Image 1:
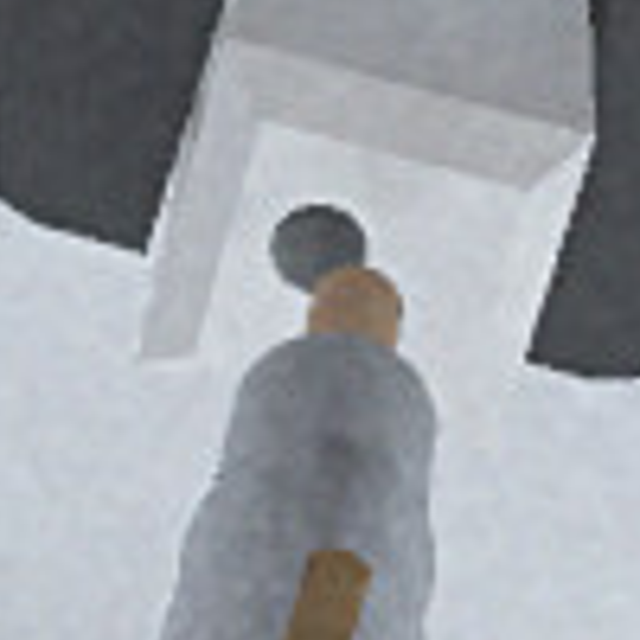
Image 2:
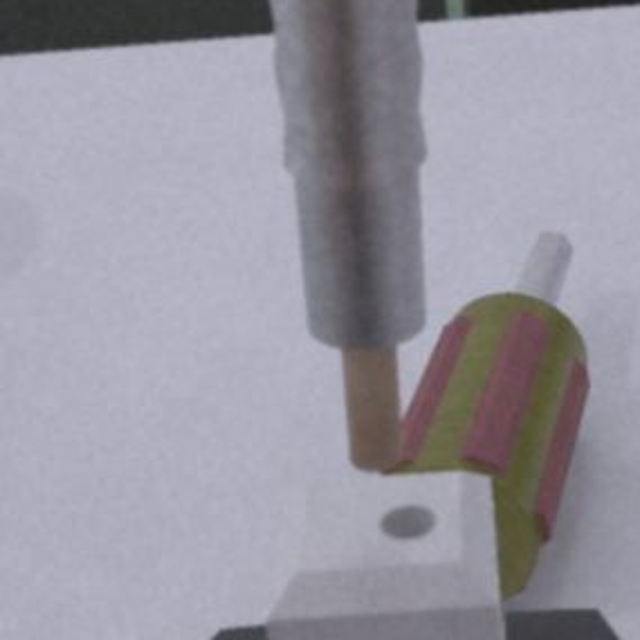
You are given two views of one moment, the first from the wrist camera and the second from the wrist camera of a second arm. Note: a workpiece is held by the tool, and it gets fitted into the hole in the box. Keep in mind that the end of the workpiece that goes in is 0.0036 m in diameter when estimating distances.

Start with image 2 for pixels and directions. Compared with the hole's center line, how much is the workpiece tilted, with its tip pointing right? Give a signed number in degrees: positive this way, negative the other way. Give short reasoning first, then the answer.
Tip at (376, 458)
20 mm back along its center line: (356, 172)
If it were straight, that would be at (342, 175)
The difference has a component of 14.2 px right
At about 17.02 px/mm, that's 14.2 / 17.02 = 0.8 mm
Its rear end leans asin(0.8 / 20) = 2° that way, so its tip points left
=> -2
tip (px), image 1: (356, 306)
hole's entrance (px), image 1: (319, 250)
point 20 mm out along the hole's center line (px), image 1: (293, 485)
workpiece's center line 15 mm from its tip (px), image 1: (322, 489)
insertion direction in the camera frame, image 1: [0.02, -0.40, 0.92]
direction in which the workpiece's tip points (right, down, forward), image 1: [0.06, -0.40, 0.92]
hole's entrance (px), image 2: (408, 522)
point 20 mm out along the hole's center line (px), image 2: (379, 257)
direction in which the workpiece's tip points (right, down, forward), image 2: [0.02, 0.88, 0.48]
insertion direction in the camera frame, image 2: [0.06, 0.87, 0.49]
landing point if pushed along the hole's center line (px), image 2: (385, 530)
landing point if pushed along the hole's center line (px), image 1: (362, 243)

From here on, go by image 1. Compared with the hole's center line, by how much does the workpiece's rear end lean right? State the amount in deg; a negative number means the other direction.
-2
